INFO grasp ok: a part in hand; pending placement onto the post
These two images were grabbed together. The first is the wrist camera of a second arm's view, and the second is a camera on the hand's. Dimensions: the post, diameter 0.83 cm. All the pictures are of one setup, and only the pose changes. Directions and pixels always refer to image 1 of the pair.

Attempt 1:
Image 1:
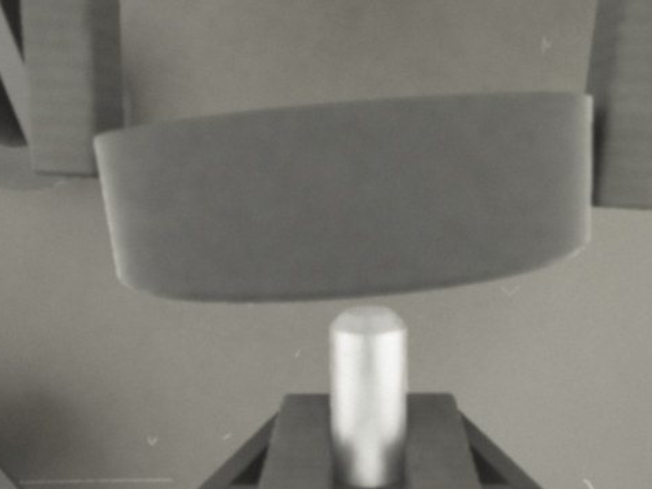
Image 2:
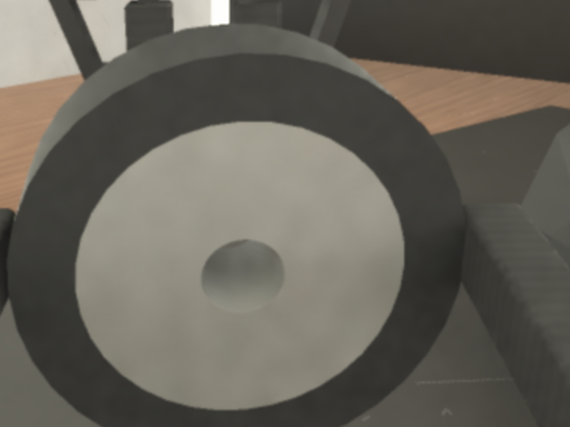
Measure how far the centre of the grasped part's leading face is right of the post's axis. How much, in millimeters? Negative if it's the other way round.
-1

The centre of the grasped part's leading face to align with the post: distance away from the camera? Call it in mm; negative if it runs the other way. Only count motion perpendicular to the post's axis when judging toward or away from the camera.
-1

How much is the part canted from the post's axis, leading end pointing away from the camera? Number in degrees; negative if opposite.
0

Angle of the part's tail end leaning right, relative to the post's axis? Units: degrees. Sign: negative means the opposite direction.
-4
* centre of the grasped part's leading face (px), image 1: x=353, y=254
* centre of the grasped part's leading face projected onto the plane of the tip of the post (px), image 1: x=354, y=309

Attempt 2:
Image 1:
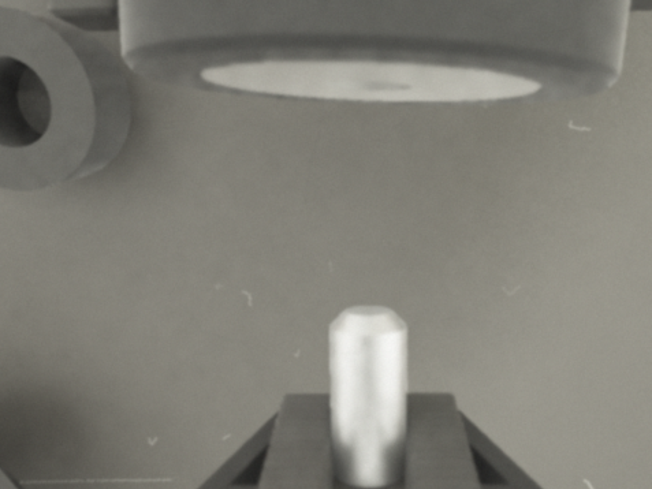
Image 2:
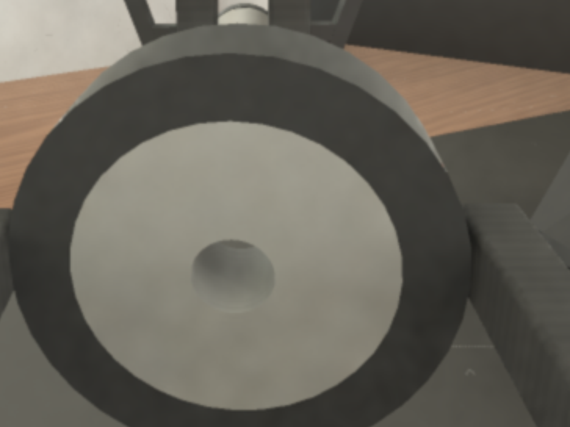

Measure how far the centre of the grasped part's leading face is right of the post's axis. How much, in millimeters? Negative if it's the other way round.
0

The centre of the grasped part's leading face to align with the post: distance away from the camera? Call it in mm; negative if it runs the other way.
-2

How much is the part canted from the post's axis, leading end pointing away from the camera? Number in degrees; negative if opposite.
0

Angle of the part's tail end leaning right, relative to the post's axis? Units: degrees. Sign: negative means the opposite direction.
+3
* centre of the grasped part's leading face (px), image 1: x=369, y=86
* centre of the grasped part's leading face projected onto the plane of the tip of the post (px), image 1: x=370, y=306

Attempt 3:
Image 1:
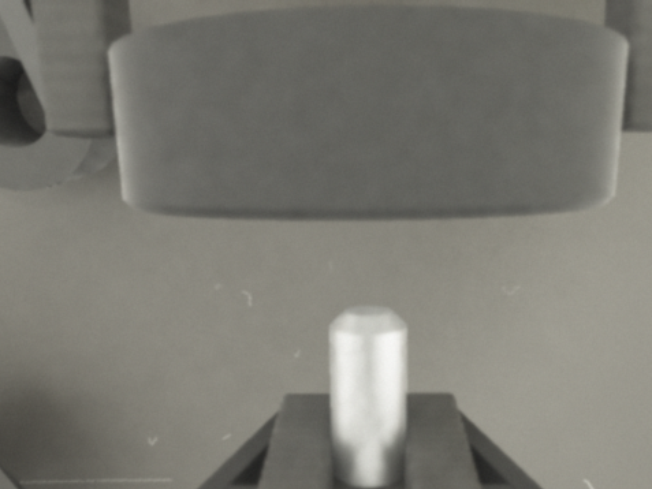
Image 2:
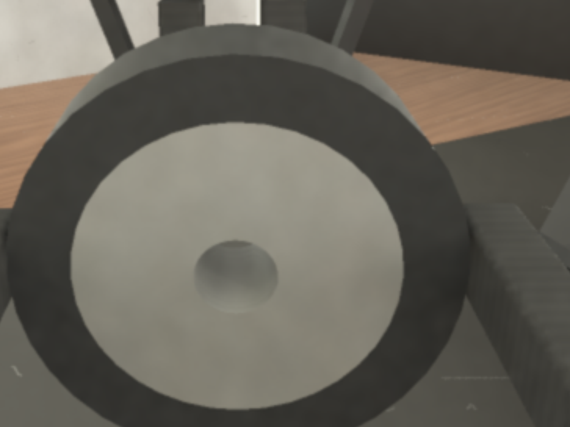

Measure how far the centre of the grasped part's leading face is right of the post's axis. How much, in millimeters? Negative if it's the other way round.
0

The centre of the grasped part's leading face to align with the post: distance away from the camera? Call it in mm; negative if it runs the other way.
0

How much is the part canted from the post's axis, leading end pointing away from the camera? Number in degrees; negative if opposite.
0

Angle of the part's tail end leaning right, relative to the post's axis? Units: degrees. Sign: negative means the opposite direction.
0
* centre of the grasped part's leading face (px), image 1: x=367, y=201
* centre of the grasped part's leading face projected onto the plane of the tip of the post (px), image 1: x=368, y=310

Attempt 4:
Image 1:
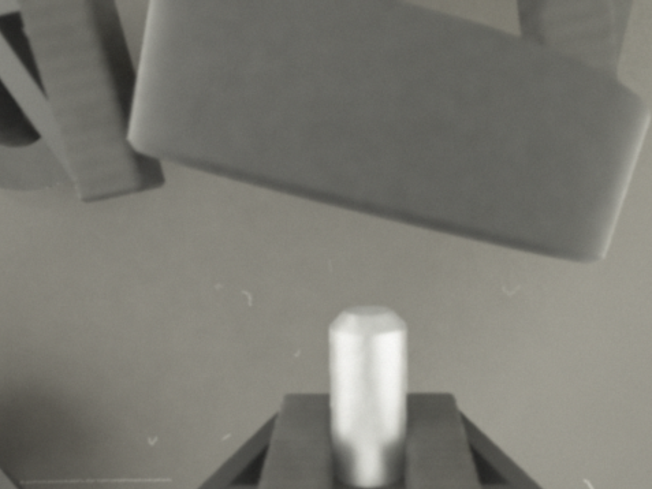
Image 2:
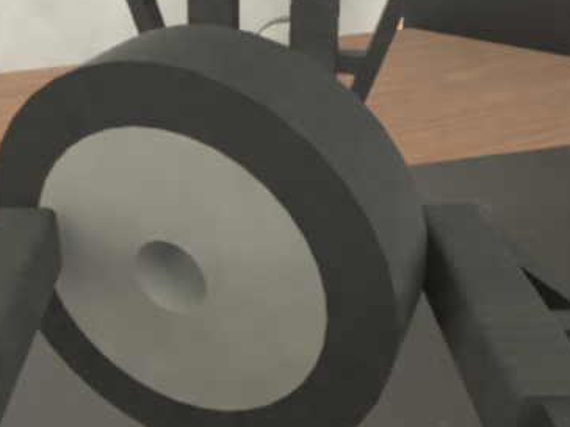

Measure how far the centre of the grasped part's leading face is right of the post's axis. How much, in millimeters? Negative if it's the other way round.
0

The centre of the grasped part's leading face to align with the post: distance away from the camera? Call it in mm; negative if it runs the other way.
0

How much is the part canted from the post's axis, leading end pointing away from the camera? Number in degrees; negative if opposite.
-2

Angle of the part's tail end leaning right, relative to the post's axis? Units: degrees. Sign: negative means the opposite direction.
+14
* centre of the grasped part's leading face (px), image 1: x=367, y=205
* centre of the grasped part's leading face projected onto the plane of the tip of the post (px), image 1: x=367, y=310

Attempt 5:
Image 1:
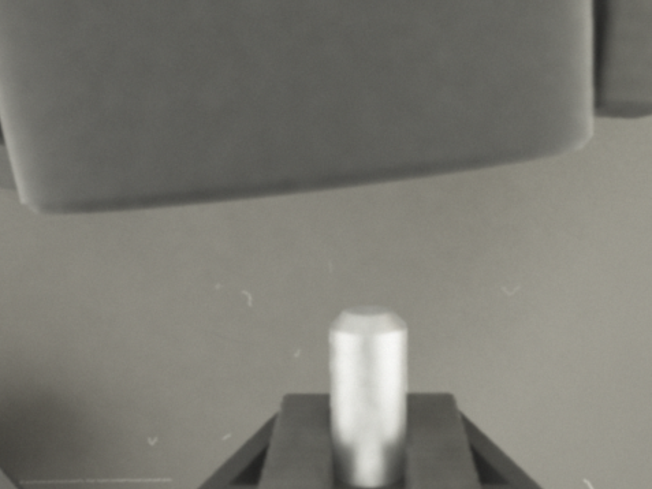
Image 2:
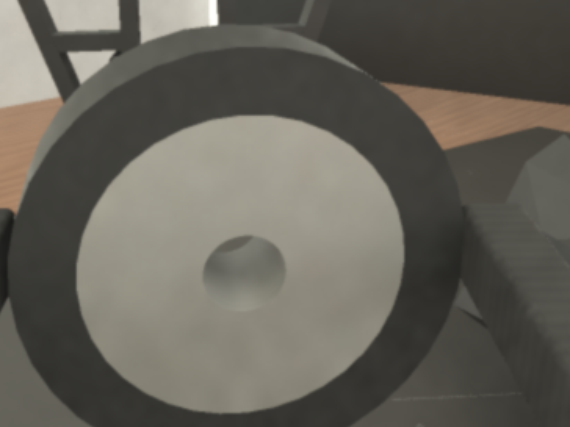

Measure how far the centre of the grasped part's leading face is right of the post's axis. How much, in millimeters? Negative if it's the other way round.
-5

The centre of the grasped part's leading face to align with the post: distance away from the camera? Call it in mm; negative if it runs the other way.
+8

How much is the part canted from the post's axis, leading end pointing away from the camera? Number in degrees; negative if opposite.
+2

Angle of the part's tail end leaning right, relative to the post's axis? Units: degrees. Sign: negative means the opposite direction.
-6
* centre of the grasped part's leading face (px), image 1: x=312, y=174
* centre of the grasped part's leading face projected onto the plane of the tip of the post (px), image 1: x=316, y=329
